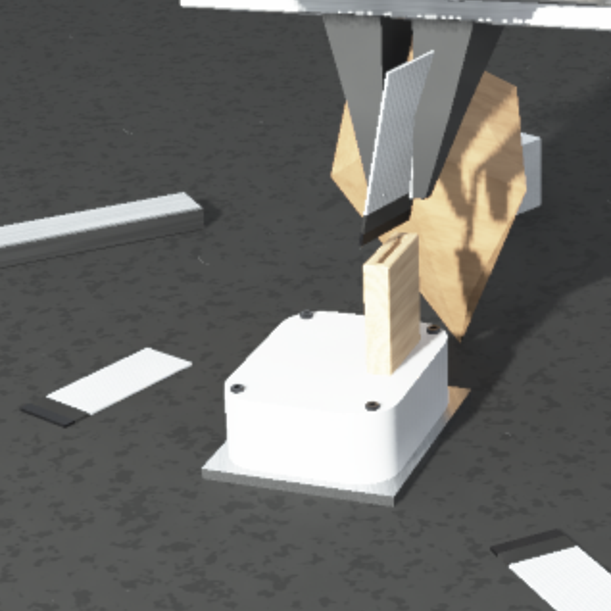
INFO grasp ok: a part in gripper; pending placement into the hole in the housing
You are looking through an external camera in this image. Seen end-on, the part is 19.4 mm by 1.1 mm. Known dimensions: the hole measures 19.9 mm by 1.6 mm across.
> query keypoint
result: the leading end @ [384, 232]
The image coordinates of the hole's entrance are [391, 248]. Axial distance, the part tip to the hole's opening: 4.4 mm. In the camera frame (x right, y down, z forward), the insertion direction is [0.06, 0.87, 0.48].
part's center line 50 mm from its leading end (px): [411, 71]
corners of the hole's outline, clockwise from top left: [400, 235], [406, 236], [381, 262], [376, 262]
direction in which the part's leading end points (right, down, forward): [-0.09, 0.71, 0.70]
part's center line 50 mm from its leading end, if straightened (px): [379, 49]
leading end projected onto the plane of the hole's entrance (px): [385, 247]

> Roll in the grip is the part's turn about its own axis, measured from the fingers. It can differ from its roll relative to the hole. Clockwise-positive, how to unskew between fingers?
-24°

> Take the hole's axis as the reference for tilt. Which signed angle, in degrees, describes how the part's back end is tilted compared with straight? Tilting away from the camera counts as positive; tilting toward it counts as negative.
-15°

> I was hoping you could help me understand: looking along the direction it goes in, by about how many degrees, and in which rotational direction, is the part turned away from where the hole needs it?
22° clockwise
